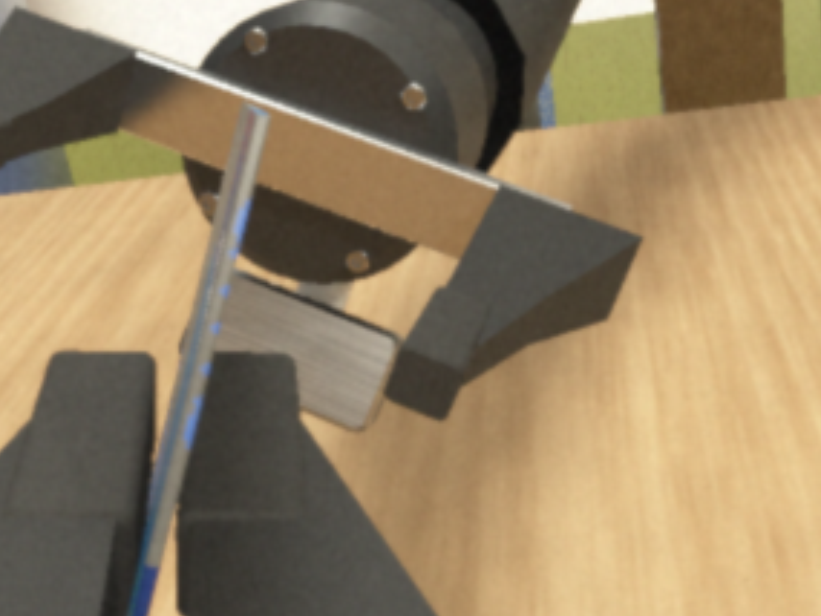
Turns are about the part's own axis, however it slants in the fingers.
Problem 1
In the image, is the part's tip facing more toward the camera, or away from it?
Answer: Away

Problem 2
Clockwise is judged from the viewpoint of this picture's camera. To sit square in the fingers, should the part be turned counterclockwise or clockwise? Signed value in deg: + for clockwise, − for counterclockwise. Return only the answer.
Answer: -13

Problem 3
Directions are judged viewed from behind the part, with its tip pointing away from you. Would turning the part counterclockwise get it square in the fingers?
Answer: Yes
